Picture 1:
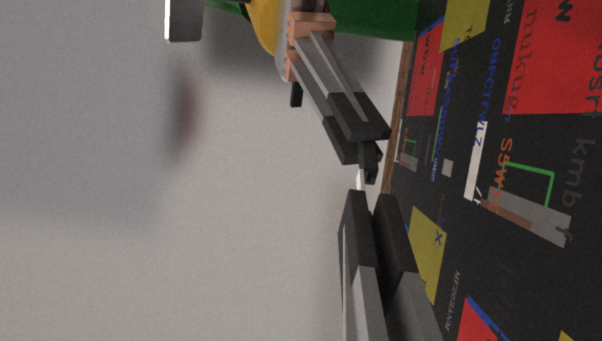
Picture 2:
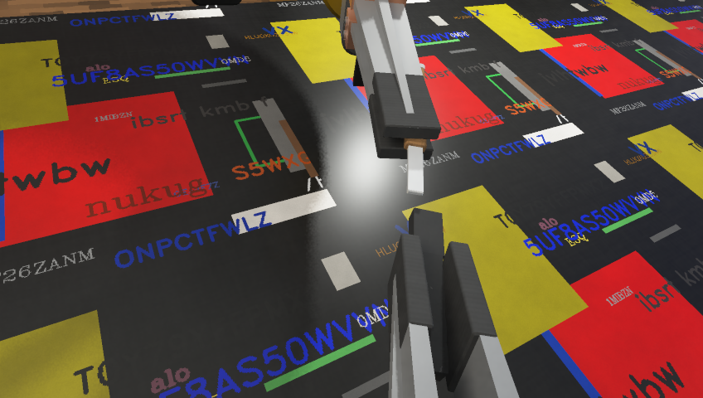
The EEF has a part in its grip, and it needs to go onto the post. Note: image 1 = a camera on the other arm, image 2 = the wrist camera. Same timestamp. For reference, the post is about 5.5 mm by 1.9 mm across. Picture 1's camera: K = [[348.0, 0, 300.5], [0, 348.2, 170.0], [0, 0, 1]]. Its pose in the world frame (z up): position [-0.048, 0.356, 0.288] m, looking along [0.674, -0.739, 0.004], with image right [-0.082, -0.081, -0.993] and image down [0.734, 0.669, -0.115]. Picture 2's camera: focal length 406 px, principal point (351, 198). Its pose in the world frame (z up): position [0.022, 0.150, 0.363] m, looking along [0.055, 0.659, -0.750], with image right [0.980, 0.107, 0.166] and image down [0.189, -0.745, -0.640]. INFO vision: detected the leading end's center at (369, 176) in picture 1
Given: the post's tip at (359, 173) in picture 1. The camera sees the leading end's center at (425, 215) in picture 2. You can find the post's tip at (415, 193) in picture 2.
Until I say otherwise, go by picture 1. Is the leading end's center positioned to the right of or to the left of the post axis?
right
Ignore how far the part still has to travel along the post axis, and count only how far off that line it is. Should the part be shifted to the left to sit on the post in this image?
Yes
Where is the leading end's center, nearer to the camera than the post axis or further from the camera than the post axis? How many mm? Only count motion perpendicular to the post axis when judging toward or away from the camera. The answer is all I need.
further, 6.5 mm
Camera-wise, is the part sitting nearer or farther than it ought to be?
farther
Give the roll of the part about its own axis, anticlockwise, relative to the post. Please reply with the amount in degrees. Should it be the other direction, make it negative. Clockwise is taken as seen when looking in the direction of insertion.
-3
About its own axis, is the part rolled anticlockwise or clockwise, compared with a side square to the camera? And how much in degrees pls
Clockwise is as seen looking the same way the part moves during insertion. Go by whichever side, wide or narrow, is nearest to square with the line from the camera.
anticlockwise, 16°
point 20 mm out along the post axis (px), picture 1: (357, 144)
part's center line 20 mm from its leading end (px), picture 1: (366, 148)
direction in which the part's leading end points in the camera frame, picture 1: [-0.07, 0.67, -0.74]
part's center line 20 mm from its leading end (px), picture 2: (426, 264)
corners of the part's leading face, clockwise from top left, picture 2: (413, 206), (442, 212), (436, 223), (408, 218)
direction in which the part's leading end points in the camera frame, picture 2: [0.10, -0.74, 0.67]
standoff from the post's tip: 4.1 mm
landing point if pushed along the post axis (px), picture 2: (425, 206)
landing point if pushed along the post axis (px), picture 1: (370, 183)
